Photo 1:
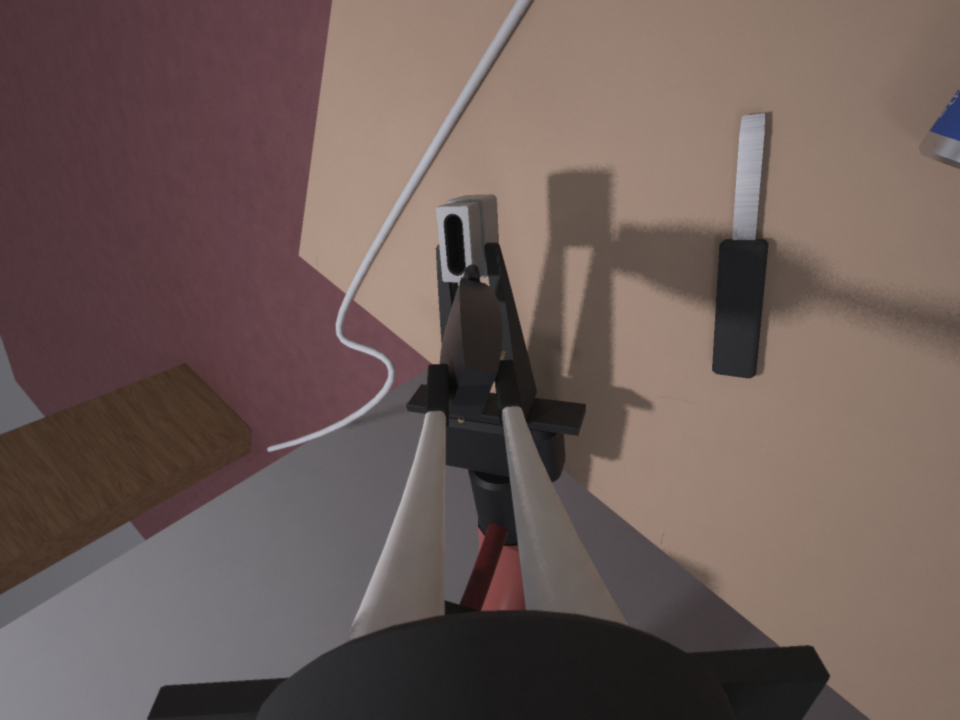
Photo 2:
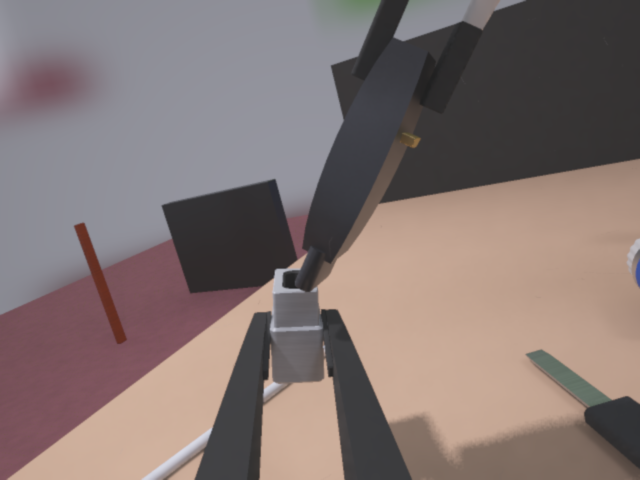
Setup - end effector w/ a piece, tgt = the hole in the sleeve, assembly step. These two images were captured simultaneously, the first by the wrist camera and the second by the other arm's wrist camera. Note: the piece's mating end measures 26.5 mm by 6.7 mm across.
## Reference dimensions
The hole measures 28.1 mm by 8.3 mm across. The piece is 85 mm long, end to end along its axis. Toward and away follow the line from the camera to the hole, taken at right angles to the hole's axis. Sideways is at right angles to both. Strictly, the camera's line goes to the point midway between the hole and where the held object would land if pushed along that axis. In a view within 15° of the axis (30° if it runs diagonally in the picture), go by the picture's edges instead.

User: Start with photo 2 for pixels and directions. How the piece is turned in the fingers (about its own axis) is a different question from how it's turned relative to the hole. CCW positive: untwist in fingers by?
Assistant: +19°

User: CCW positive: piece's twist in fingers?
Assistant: -19°

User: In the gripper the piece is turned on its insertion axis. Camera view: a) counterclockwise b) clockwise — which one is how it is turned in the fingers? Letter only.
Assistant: b

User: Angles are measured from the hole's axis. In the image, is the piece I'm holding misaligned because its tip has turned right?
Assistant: No

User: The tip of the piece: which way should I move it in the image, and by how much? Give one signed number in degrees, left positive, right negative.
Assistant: -23°

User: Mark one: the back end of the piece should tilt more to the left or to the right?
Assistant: left

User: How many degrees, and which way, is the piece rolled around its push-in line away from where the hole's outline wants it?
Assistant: 23° clockwise.

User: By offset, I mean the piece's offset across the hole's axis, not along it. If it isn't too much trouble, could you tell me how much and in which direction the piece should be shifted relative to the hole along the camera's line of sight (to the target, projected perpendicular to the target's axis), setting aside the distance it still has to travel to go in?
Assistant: 20 mm away from the camera

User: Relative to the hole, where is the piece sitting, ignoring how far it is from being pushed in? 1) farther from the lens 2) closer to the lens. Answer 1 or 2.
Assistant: 2

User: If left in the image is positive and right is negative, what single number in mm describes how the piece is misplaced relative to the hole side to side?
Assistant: -7 mm

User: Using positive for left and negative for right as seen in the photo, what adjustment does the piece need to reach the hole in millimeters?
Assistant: +7 mm

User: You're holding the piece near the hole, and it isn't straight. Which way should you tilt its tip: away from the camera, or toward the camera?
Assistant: toward

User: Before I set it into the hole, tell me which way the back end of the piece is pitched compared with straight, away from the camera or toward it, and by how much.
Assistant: Toward the camera by 11°
